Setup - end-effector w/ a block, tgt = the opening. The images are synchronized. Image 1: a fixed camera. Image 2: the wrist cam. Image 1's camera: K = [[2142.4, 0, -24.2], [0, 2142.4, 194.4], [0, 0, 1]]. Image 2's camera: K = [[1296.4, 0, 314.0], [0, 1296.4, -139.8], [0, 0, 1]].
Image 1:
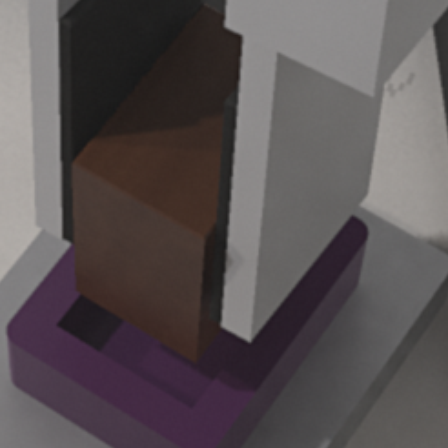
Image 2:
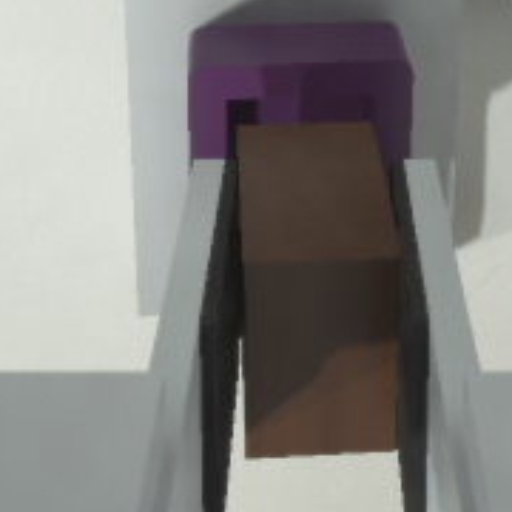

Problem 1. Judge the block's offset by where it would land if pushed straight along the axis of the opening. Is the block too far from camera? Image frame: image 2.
No
